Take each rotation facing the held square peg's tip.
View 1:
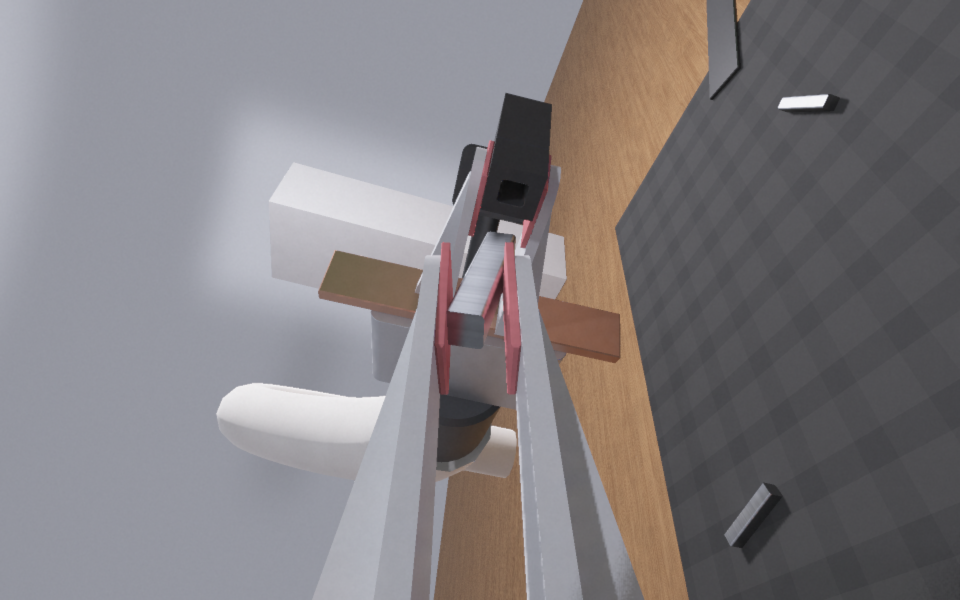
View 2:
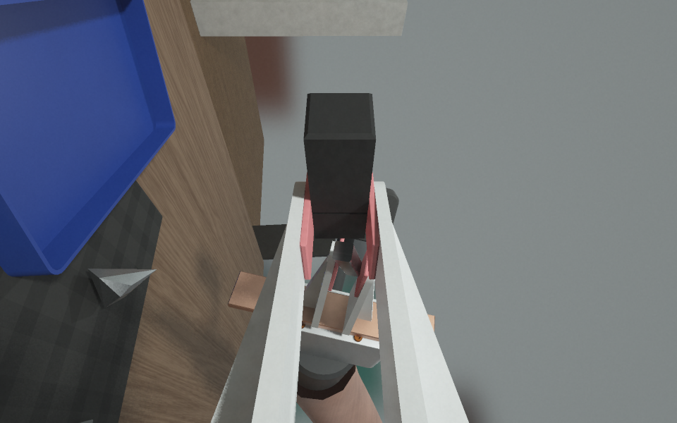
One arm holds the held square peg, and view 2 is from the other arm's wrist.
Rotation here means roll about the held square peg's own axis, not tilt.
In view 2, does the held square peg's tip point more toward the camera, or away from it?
Toward
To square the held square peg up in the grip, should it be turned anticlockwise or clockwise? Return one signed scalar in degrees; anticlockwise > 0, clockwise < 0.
-2
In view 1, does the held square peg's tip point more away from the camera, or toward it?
Away
